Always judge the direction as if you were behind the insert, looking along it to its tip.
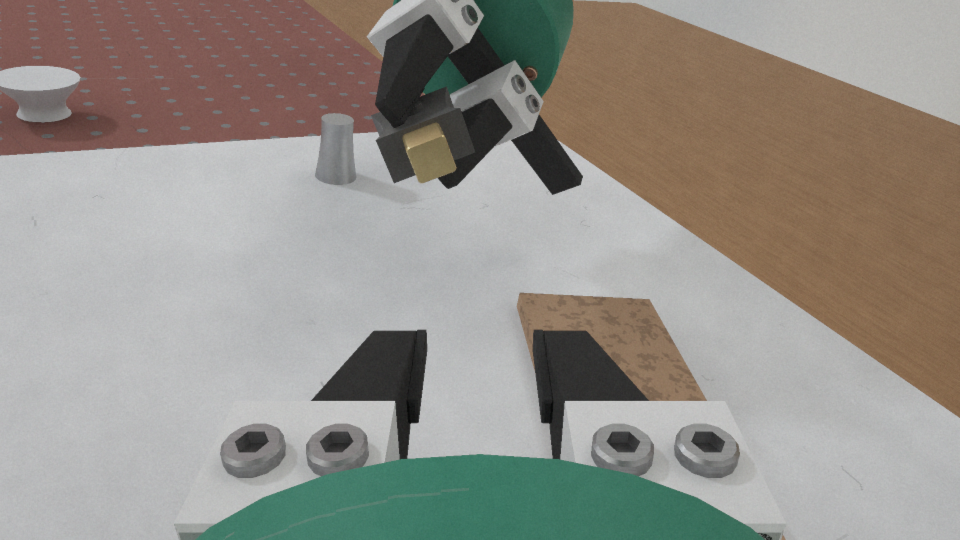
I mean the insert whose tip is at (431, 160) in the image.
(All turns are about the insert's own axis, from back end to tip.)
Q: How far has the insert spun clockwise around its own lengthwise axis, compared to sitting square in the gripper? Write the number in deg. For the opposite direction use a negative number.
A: -19
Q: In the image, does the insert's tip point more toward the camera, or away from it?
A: Toward
